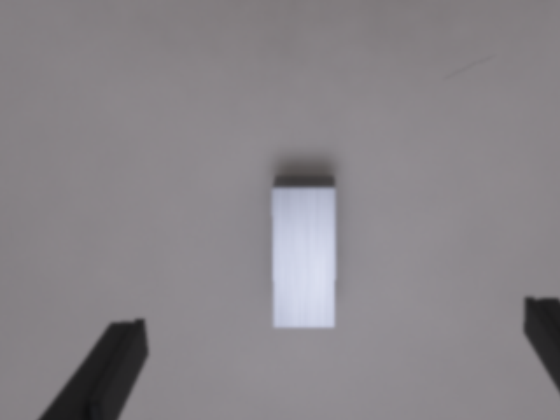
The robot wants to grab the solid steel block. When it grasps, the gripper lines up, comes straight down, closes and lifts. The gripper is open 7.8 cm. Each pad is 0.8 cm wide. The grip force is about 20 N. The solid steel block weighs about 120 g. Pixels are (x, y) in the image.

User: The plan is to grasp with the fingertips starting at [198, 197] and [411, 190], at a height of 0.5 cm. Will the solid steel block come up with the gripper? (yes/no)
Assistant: yes
